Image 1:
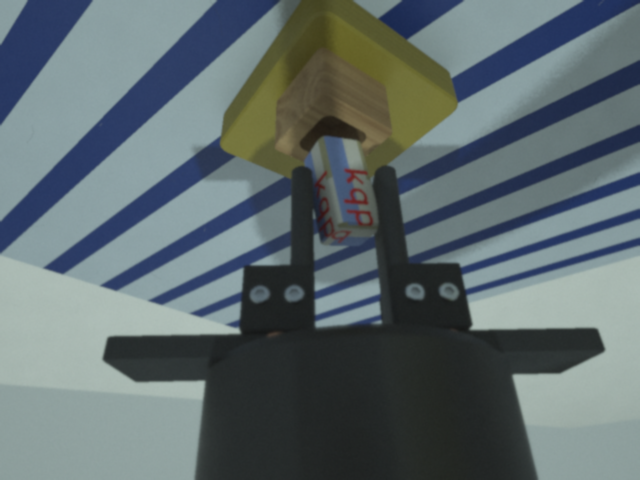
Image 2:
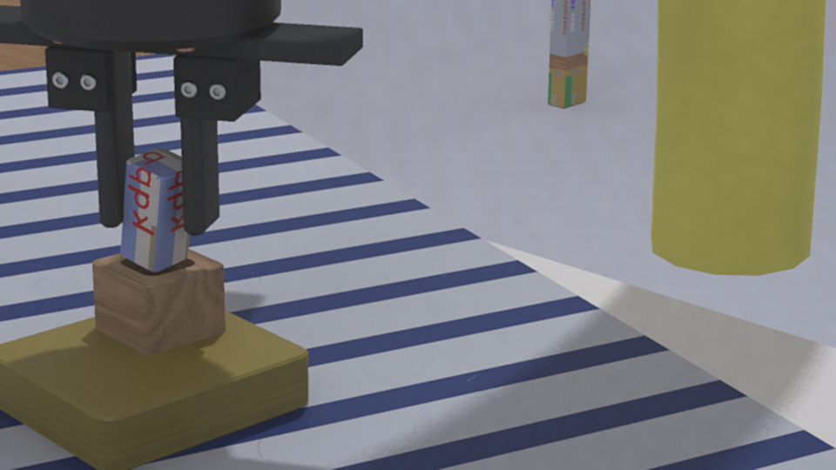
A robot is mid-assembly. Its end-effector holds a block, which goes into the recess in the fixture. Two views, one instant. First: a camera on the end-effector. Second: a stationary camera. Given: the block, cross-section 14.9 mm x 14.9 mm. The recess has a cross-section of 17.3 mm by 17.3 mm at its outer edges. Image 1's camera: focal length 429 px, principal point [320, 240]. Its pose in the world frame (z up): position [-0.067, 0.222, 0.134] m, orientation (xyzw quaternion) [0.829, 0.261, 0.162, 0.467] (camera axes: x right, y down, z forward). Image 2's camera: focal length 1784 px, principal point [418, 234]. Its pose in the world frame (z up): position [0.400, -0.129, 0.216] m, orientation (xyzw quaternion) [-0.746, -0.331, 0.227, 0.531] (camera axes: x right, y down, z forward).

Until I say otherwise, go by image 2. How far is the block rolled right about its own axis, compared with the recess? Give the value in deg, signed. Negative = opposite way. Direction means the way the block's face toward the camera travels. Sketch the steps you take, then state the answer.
Across its tip, its midline runs from [136, 247] to [171, 265]
Matched to the recess, that would run from [140, 245] to [167, 267]
So it's rolled about 11° right
So: 11
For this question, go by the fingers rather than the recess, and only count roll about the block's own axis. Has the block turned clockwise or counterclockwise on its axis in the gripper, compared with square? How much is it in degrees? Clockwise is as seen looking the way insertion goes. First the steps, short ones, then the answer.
Across its tip, its midline runs from [136, 247] to [171, 265]
Square in the fingers, that would run from [131, 251] to [176, 261]
So it's rolled about 24° clockwise
So: Clockwise, 24°
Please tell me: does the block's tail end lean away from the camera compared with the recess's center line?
No
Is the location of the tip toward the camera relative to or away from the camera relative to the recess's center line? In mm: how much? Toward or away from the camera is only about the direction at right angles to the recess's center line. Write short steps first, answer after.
Image 2: tip at [154, 256], recess at [157, 262]
Image 1: tip at [331, 151], recess at [332, 140]
Let g be the gap along the axis, d the offset away from image 2's camera, and s the offset to the right in image 2
s ≈ -1.0 mm
In image 2 it looks 1.9 mm out along the axis: 0.94 g + 0.35 d = 1.9
In image 1 it looks 3.3 mm out along the axis: 0.72 g - 0.66 d - 0.2 s = 3.3
Solving: g = 2.7 mm, d = -1.8 mm
So: Toward, 1.8 mm
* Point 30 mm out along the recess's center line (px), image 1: [336, 219]
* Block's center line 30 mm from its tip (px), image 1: [351, 235]
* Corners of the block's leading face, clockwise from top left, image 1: [322, 135], [360, 141], [340, 165], [304, 161]
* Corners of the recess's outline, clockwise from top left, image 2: [115, 261], [165, 248], [200, 263], [150, 277]
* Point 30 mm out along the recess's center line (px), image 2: [153, 162]
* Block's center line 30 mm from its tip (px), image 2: [161, 162]
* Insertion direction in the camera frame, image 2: [-0.01, 0.94, 0.33]
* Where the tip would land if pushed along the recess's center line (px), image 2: [154, 265]
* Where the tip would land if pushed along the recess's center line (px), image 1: [331, 145]
